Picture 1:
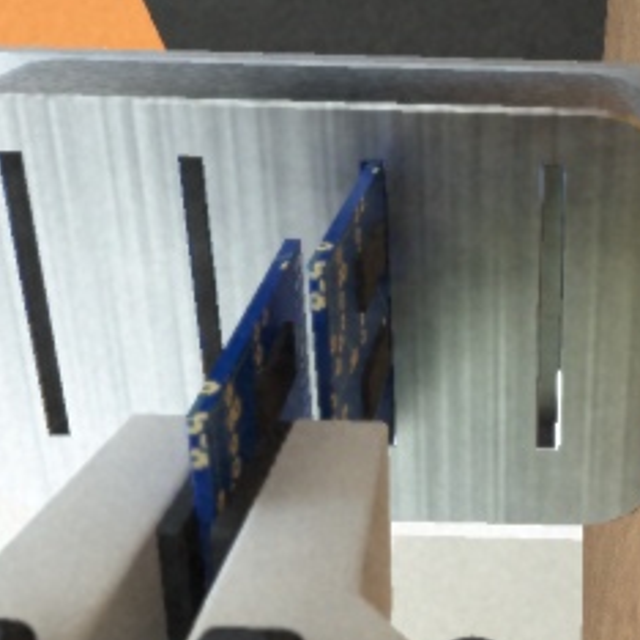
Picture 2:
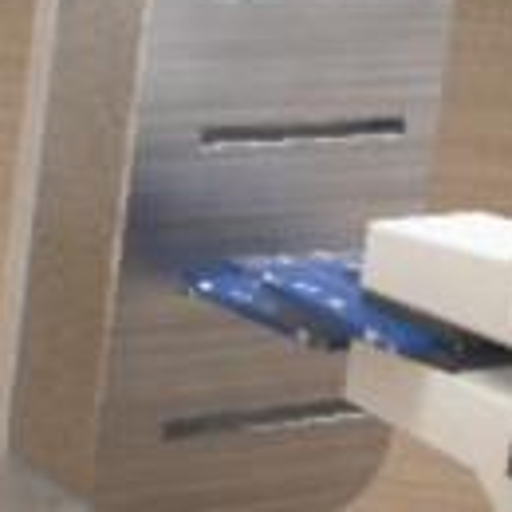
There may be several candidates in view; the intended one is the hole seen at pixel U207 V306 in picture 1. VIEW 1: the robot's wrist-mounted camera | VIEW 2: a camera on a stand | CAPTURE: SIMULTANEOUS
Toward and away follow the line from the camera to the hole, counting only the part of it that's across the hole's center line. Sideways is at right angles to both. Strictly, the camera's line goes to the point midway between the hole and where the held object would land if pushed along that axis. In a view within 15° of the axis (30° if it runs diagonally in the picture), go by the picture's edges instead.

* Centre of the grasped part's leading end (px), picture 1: (304, 389)
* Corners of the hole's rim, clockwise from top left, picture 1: (180, 157), (201, 158), (232, 440), (212, 439)
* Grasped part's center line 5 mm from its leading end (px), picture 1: (295, 412)
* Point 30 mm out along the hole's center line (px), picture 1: (111, 436)
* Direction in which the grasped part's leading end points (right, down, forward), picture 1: [-0.02, -0.40, 0.92]
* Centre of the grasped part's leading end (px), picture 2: (328, 256)
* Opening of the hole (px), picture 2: (306, 131)
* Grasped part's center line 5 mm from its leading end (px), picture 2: (351, 267)
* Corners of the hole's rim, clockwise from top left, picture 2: (202, 128), (406, 117), (403, 134), (200, 146)
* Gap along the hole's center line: 12.6 mm
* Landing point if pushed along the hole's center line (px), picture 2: (270, 232)
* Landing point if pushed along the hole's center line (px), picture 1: (327, 339)
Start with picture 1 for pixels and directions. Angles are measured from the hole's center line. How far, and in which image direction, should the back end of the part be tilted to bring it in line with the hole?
2° to the left
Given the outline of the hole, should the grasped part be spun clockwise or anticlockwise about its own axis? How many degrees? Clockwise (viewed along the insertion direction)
1 degree anticlockwise
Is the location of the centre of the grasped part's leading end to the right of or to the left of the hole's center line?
Right
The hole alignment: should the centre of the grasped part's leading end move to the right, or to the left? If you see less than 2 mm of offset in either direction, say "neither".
Left
